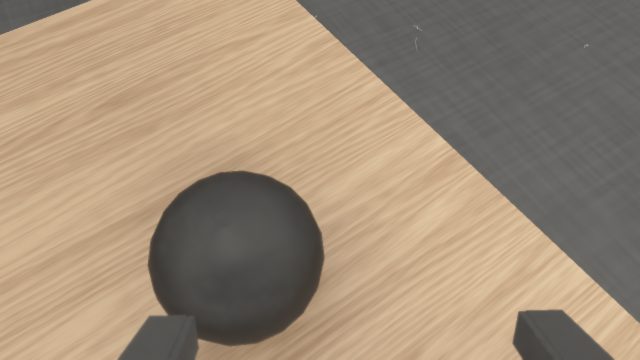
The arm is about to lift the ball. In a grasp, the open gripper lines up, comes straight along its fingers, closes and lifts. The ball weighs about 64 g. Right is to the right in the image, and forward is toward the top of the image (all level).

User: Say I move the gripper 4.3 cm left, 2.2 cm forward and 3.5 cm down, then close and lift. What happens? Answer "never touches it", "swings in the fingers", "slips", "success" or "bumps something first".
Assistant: success

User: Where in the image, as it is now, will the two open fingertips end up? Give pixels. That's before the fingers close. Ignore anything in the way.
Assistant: (107, 284) and (335, 281)

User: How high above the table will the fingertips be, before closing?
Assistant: 2.5 cm

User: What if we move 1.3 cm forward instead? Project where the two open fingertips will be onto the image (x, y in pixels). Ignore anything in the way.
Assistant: (204, 281) and (503, 277)

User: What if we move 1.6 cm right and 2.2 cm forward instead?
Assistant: (267, 246) and (553, 243)
